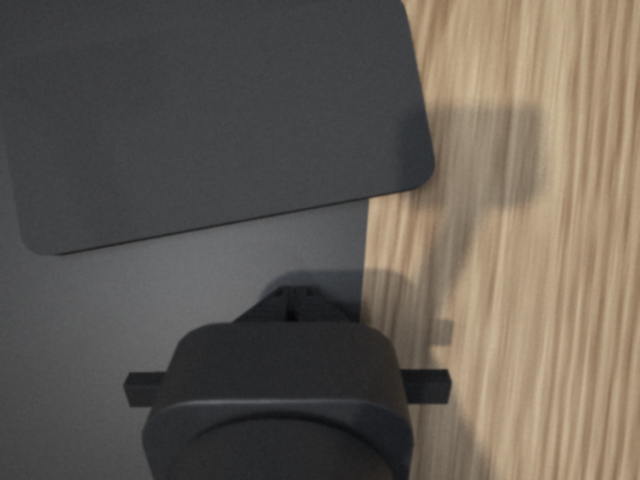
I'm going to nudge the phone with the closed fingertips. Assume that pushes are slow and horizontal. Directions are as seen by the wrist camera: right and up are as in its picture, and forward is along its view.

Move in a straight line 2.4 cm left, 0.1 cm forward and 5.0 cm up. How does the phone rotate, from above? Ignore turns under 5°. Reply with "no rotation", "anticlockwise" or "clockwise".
no rotation

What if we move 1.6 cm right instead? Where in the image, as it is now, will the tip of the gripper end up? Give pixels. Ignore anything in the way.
[338, 292]
